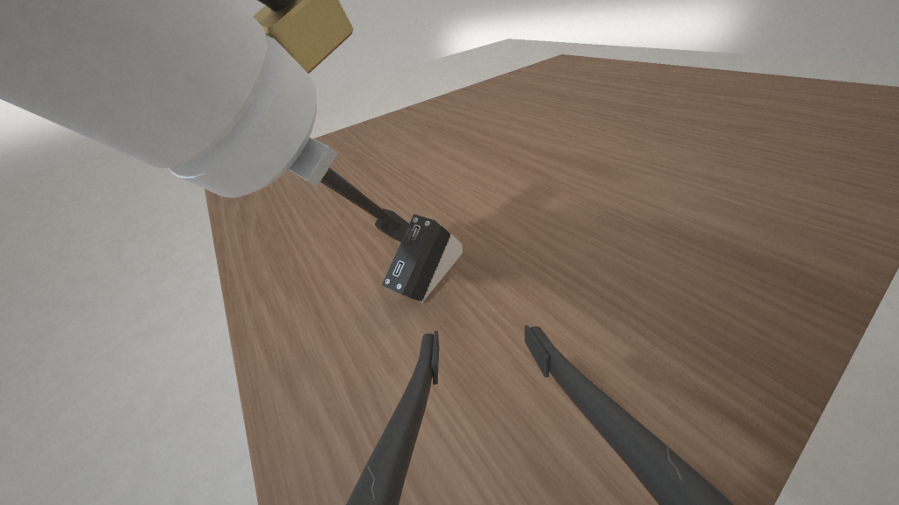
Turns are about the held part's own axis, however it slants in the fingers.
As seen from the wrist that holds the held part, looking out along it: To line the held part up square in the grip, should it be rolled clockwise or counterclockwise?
Clockwise
